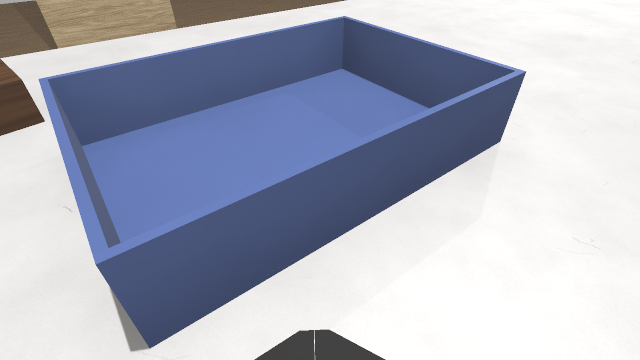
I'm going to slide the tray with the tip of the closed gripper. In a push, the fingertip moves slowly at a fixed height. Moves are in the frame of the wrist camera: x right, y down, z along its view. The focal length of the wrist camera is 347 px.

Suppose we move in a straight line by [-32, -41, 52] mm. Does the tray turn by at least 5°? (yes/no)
yes

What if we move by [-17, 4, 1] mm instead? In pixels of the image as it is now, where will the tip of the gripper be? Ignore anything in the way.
[262, 347]

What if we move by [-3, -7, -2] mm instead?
[305, 318]
